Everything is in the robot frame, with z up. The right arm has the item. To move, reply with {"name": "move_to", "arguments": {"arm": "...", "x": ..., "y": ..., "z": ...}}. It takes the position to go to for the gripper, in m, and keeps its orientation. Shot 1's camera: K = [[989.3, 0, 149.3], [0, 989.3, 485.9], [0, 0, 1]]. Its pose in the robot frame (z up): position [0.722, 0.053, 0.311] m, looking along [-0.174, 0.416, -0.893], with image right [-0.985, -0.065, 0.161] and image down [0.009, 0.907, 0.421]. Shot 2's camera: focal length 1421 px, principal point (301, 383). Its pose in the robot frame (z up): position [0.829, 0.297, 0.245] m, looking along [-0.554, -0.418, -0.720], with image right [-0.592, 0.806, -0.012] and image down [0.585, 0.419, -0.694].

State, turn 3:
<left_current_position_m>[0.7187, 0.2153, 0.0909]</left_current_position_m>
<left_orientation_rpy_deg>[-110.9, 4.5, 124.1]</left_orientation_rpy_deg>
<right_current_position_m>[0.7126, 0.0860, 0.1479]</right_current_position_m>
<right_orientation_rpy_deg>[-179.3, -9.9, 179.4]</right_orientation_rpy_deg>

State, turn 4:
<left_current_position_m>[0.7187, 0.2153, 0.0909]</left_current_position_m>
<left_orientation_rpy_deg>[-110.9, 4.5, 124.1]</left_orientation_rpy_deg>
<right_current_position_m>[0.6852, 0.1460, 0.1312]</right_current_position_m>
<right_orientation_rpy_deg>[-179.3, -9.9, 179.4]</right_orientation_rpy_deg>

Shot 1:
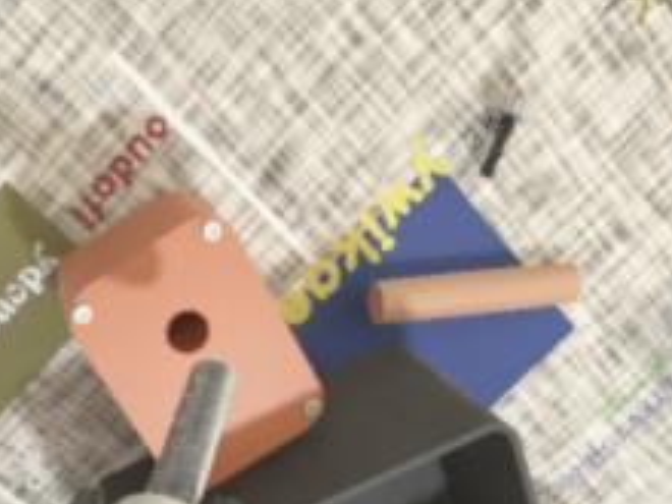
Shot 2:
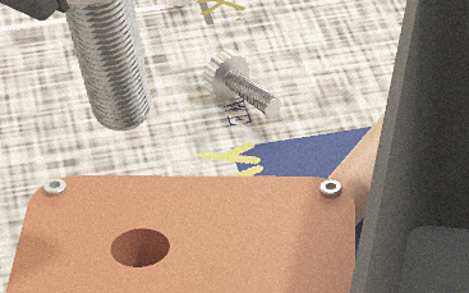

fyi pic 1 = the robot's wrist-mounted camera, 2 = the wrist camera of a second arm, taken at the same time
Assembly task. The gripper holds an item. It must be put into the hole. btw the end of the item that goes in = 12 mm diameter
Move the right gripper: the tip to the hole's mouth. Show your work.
Now at [0.6852, 0.1460, 0.1312]
Move by [-0.0009, -0.0006, -0.0375]
x: 0.6852 - 0.0009 = 0.6843
y: 0.1460 - 0.0006 = 0.1454
z: 0.1312 - 0.0375 = 0.0937
Answer: {"name": "move_to", "arguments": {"arm": "right", "x": 0.6843, "y": 0.1454, "z": 0.0937}}
